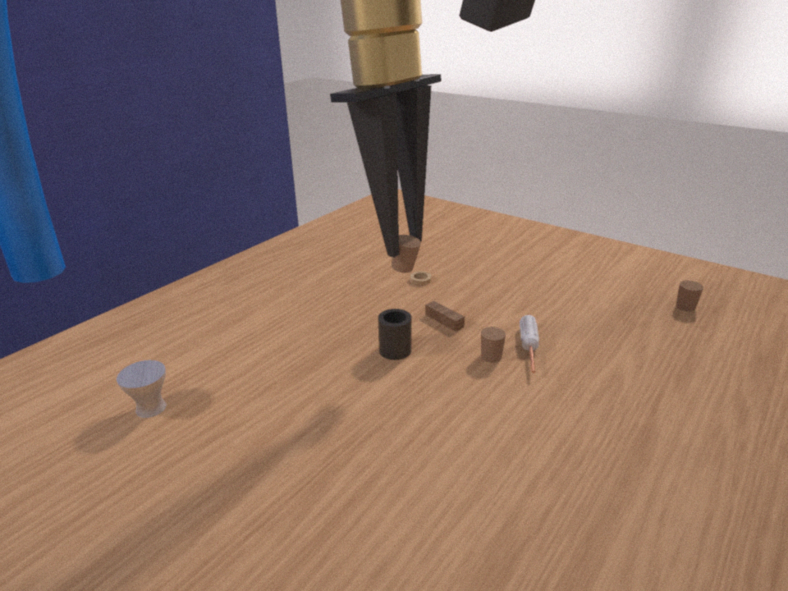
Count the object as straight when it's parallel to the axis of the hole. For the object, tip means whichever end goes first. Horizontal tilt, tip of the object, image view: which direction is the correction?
Right
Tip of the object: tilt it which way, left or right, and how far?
11° to the right
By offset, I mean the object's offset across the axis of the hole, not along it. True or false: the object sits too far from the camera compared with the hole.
False
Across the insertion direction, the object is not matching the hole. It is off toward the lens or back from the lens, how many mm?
Toward the lens, 6.2 mm.
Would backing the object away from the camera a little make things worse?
No
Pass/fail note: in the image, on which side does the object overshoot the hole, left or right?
Right
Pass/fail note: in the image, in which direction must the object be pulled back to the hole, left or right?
Left
